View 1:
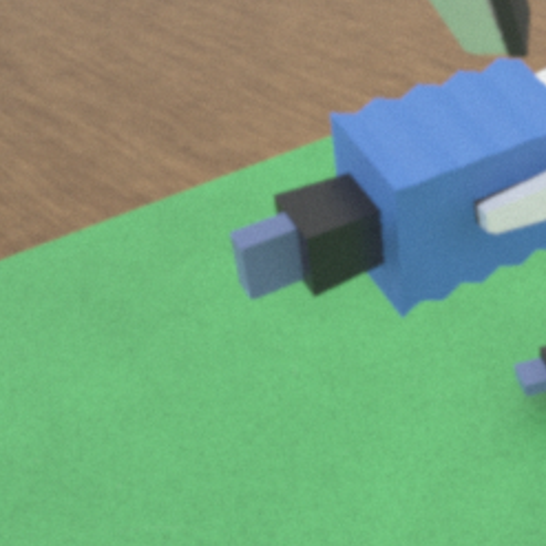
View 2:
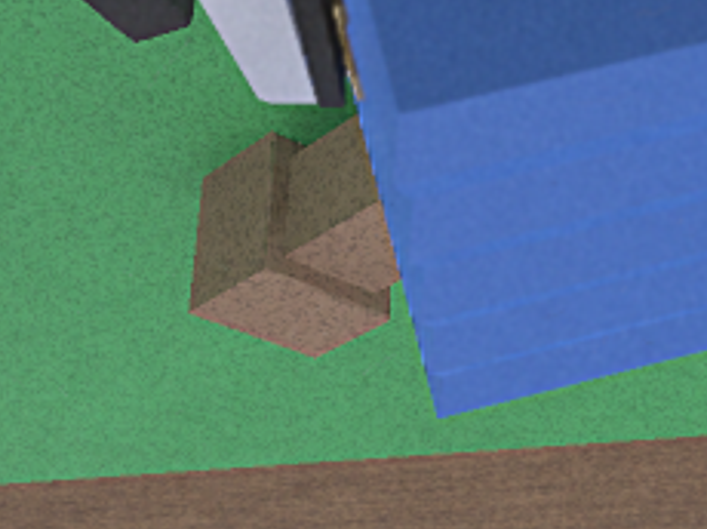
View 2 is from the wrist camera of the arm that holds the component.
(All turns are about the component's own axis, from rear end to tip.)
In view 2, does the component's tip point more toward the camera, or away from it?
Away
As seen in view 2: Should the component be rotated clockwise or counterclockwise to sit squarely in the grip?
Clockwise
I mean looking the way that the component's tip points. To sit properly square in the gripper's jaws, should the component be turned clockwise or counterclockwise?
Clockwise
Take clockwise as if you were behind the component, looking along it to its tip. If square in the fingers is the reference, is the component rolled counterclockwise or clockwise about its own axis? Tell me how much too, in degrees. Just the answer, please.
Counterclockwise, 15°
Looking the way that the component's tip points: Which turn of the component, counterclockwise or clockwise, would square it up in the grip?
Clockwise
